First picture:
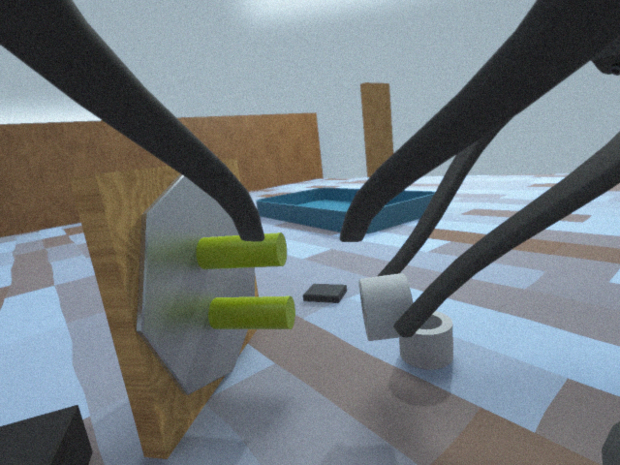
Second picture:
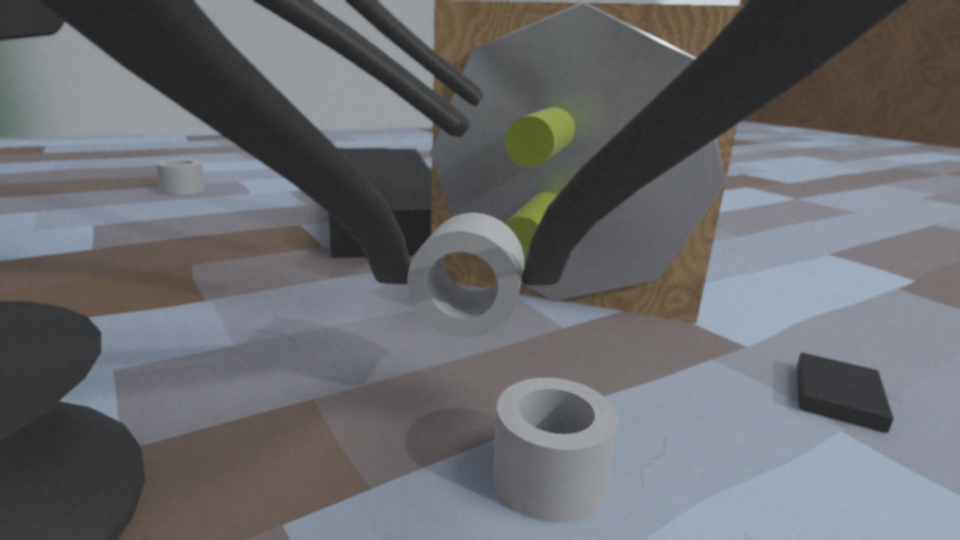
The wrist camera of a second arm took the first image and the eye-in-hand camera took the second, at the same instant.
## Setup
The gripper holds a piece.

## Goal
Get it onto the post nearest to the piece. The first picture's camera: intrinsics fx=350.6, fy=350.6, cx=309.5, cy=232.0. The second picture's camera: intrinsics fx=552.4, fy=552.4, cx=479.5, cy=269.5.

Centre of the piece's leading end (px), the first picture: (363, 309)
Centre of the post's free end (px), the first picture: (290, 312)
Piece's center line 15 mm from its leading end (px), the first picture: (405, 304)
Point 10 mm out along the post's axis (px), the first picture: (315, 312)
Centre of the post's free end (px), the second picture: (521, 239)
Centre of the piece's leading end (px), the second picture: (474, 261)
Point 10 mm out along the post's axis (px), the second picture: (512, 250)
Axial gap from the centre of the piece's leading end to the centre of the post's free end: 28.8 mm
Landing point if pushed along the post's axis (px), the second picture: (509, 228)
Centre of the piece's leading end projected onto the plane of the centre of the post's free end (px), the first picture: (287, 310)
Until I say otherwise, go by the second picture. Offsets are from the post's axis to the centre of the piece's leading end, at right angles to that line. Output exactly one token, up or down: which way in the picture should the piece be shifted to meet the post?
down
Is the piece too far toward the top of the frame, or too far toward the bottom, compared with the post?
Too far toward the top
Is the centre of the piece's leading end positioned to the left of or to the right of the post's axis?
Left
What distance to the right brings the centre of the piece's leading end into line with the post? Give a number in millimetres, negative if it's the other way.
3.6
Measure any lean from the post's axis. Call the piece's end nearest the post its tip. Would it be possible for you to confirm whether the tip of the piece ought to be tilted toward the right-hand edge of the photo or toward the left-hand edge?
It ought to be tilted toward the right-hand edge.
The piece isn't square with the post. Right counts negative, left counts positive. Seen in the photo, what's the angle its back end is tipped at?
-10°
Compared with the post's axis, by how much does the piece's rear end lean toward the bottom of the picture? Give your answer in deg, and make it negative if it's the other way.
-2
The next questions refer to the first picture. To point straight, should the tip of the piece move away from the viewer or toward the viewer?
away
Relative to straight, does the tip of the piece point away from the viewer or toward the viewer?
toward
